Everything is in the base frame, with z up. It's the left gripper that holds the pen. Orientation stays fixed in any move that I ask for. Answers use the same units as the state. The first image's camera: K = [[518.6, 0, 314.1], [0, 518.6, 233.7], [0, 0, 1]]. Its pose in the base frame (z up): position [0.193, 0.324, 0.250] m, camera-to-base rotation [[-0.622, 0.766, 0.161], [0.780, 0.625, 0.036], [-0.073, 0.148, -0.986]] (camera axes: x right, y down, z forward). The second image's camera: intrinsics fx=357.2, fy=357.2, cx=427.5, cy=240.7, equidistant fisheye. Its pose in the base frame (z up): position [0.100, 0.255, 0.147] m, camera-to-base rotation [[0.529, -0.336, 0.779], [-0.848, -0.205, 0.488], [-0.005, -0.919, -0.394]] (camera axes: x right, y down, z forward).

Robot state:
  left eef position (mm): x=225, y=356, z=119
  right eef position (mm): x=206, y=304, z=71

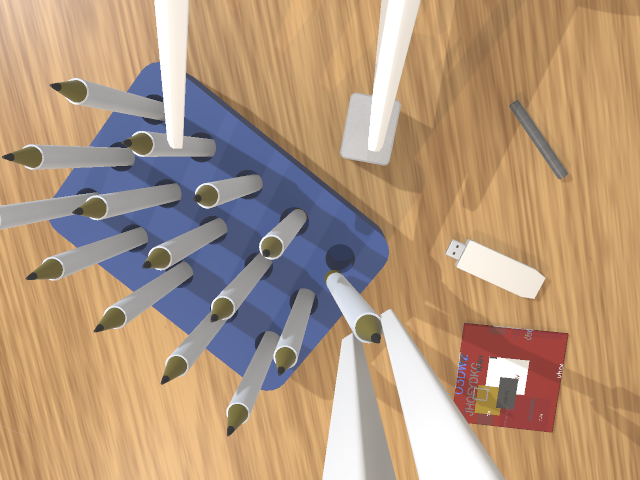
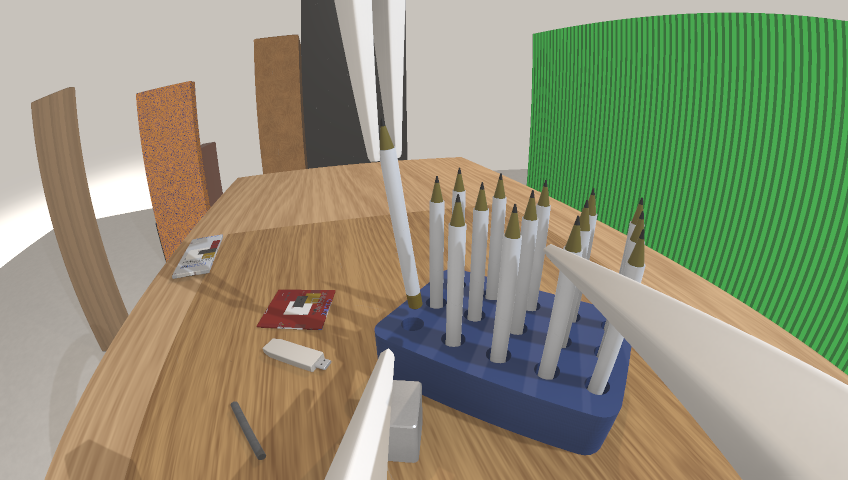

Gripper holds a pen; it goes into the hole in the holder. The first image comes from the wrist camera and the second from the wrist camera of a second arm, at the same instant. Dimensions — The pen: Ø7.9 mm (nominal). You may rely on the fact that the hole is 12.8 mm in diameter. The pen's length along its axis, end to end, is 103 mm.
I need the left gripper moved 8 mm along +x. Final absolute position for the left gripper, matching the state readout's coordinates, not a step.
x=233, y=356, z=119
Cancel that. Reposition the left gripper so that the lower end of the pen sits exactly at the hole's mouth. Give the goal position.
x=218, y=353, z=112
